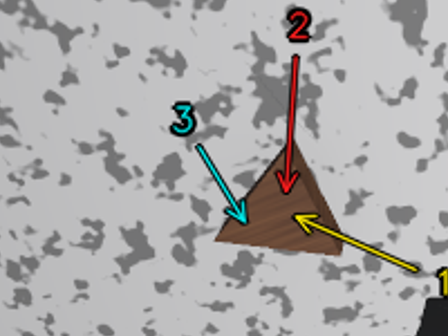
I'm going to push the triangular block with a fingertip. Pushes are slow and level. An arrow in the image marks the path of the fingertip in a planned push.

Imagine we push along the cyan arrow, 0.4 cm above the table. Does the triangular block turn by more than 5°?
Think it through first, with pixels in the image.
The push goes from (198, 146) to (244, 221).
In the image, it goes mostly down.
The center of mass is at (283, 208).
The push's line passes left of the center of mass.
Pushing down, left of the center of mass, turns it counterclockwise.
Answer: Yes.
